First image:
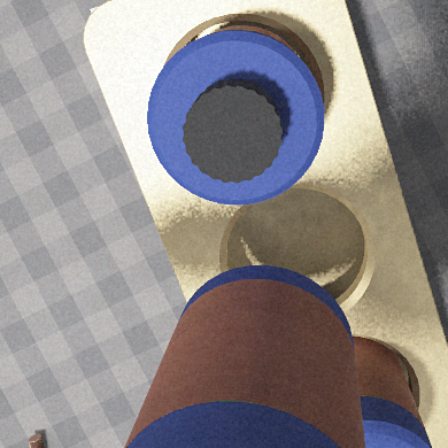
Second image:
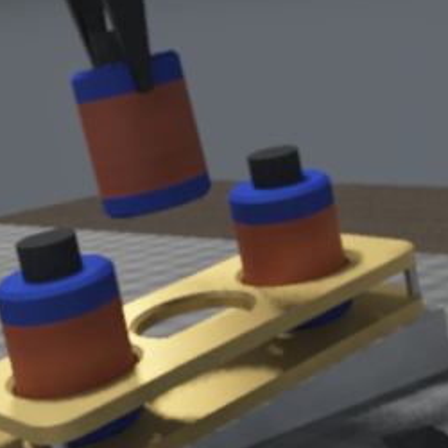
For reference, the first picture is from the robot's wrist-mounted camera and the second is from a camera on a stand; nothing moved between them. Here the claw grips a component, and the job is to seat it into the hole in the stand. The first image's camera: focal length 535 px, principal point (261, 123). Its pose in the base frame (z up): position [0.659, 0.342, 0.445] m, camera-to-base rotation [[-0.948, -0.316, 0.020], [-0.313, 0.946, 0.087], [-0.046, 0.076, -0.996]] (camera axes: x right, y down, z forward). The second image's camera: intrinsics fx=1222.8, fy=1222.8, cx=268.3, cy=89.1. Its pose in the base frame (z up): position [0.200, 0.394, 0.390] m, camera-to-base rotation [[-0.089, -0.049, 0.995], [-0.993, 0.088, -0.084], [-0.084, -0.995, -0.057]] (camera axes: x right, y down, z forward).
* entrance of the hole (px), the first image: (297, 258)
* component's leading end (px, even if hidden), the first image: (264, 340)
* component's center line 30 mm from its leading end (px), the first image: (249, 445)
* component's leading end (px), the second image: (159, 204)
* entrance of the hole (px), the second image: (192, 313)
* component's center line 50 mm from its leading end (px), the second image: (125, 71)
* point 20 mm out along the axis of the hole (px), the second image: (181, 260)
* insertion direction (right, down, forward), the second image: [0.19, 0.97, 0.15]
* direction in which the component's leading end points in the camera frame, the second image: [0.24, 0.97, 0.07]
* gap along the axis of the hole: 39.9 mm
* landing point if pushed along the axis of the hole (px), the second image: (181, 307)
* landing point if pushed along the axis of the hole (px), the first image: (264, 261)
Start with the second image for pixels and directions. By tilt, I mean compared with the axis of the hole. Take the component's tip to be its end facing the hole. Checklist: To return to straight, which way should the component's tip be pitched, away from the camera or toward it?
The tip should be pitched 5.0° away from the camera.
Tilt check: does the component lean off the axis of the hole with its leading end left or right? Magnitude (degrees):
right, 2.4 deg
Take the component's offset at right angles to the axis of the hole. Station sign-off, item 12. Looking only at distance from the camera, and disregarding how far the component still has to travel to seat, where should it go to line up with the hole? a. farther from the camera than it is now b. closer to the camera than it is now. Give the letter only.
b
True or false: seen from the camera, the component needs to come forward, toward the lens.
True
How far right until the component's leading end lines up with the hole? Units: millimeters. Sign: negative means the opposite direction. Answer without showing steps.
3.7
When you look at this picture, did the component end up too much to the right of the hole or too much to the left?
left
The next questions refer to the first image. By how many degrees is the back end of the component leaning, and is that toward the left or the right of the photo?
5.5°, toward the left.
